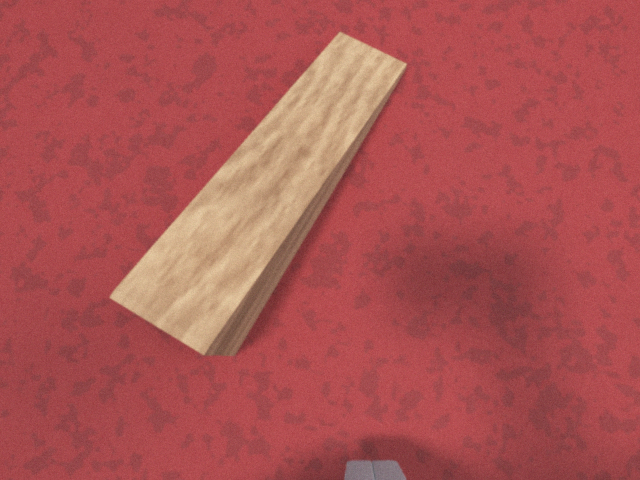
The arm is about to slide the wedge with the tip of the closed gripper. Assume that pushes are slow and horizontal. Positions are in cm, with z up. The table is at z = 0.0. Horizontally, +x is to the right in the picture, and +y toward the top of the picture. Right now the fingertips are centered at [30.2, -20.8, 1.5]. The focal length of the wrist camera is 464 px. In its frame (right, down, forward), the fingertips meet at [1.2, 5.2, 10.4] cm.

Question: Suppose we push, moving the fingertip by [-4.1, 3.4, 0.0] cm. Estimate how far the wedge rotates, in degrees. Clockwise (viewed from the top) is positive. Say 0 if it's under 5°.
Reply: 14
